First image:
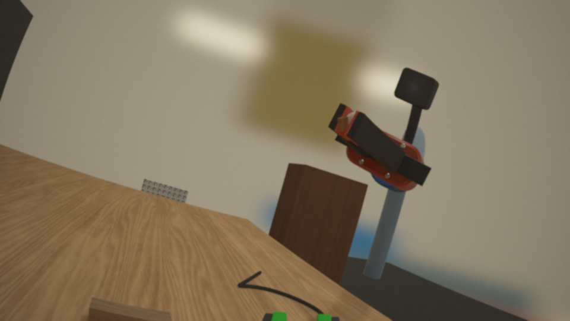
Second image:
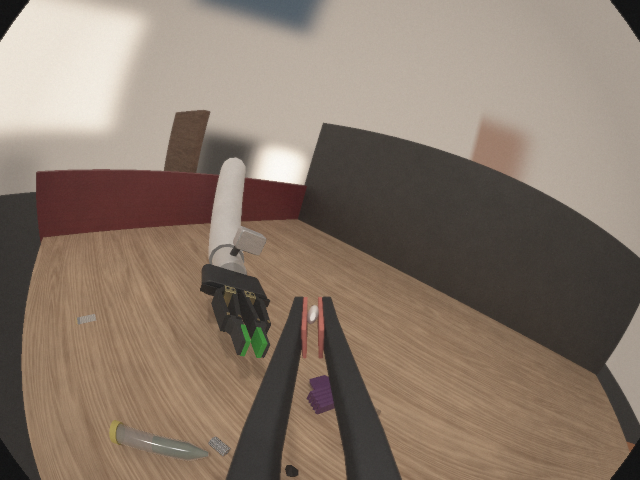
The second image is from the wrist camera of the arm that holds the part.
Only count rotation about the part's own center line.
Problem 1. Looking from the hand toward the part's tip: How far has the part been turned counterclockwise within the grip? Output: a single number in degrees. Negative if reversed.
-17.7

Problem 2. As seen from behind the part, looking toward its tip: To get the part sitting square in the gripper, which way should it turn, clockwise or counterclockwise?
Counterclockwise

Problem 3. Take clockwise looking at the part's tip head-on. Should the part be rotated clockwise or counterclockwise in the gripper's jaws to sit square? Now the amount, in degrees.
Clockwise, 17.7°

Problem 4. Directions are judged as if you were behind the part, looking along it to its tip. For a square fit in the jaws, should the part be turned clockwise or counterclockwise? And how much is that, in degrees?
Counterclockwise, 17.7°
